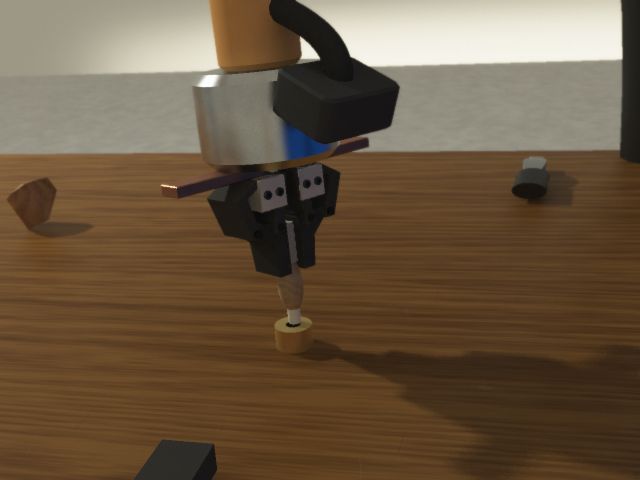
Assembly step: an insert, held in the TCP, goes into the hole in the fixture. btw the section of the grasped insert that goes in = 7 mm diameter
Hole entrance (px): (293, 324)
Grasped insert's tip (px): (295, 322)
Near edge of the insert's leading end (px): (295, 324)
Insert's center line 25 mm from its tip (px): (289, 280)
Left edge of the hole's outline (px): (286, 324)
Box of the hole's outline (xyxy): [286, 321, 300, 327]
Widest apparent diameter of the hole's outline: 14 px
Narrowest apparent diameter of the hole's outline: 6 px
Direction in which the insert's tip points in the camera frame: [0.11, 0.96, 0.27]

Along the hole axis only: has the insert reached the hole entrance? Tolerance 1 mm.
Yes
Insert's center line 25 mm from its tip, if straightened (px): (291, 281)
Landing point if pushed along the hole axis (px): (295, 322)

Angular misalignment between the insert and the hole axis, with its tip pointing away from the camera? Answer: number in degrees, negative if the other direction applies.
-5

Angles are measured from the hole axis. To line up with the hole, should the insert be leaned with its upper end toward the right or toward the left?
Its upper end should be leaned toward the right.

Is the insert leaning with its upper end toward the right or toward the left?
Its upper end is leaning toward the left.

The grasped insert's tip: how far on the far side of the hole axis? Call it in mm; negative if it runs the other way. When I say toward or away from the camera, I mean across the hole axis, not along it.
1.5

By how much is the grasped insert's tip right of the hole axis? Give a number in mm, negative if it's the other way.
1.2

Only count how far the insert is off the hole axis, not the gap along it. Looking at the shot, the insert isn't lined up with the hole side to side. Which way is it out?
Right
